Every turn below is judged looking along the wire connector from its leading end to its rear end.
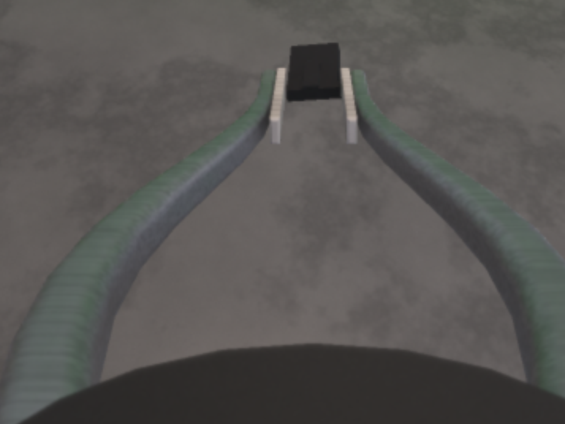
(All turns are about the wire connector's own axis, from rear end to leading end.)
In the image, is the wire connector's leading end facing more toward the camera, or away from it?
away
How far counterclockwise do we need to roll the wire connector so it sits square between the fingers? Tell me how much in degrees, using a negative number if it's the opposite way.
10
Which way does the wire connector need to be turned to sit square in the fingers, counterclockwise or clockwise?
counterclockwise
